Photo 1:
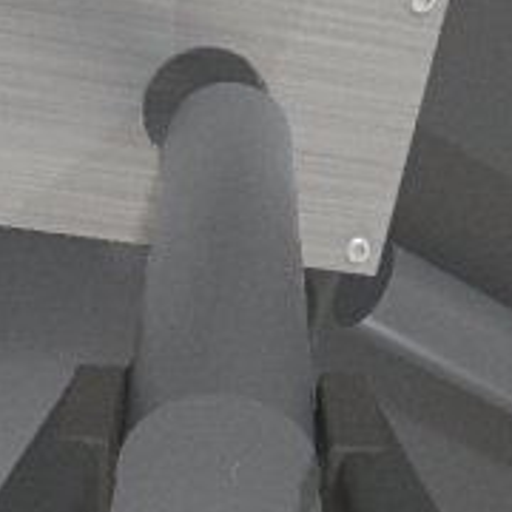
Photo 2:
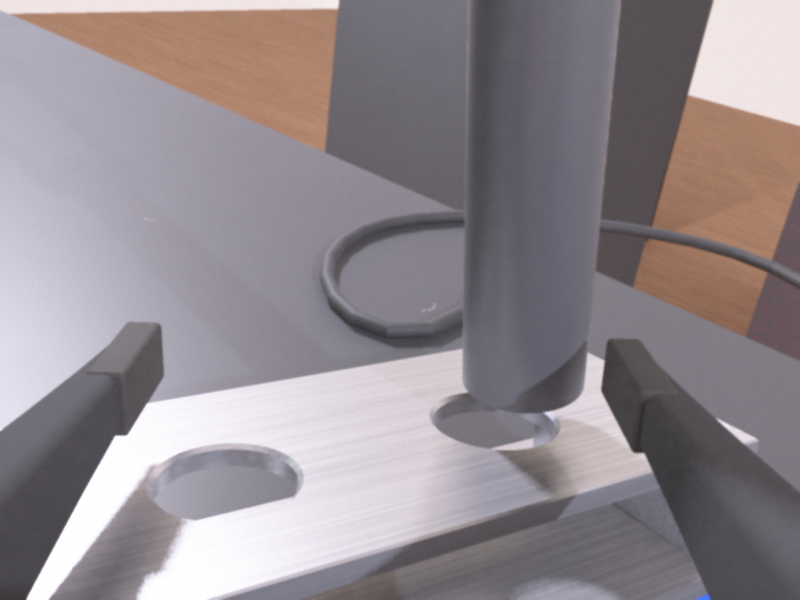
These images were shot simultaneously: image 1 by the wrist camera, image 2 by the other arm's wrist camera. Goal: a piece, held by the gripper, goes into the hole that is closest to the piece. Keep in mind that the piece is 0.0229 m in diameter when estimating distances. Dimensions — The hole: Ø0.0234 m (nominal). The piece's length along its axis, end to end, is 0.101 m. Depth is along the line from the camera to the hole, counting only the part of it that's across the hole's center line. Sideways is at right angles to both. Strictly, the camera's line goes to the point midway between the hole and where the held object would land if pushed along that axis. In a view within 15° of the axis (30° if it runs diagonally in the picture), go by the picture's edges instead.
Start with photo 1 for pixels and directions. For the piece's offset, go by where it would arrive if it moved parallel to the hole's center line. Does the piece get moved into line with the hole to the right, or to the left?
left

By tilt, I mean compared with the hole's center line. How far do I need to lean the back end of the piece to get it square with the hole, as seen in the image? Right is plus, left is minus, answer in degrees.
10.2°

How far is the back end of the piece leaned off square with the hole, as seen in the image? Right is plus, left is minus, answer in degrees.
-10.2°

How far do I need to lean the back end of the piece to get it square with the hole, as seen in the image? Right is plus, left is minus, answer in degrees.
10.2°

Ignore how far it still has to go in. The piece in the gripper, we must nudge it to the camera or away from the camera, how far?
To the camera, 4.3 mm.
